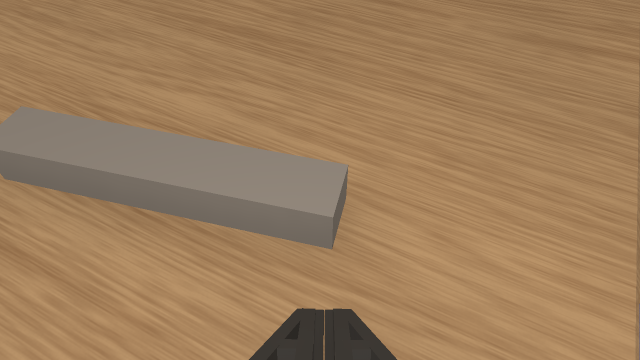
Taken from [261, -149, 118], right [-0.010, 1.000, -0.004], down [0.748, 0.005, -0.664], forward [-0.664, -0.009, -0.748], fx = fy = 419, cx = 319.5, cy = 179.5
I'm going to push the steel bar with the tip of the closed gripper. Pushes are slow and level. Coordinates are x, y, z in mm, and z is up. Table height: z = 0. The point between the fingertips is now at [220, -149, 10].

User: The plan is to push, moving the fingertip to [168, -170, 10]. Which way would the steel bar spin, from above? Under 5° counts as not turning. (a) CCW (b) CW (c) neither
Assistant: a

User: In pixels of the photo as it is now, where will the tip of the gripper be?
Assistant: [261, 186]

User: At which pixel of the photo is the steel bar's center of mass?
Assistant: [165, 172]
